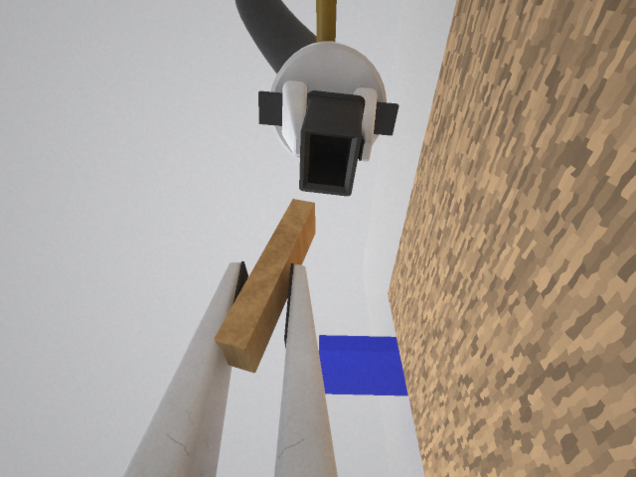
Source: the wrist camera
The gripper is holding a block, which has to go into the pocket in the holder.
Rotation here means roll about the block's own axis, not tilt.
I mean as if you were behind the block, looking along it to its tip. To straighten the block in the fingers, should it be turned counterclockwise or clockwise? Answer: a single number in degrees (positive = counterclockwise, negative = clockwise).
-3

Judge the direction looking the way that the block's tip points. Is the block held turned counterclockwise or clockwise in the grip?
Counterclockwise
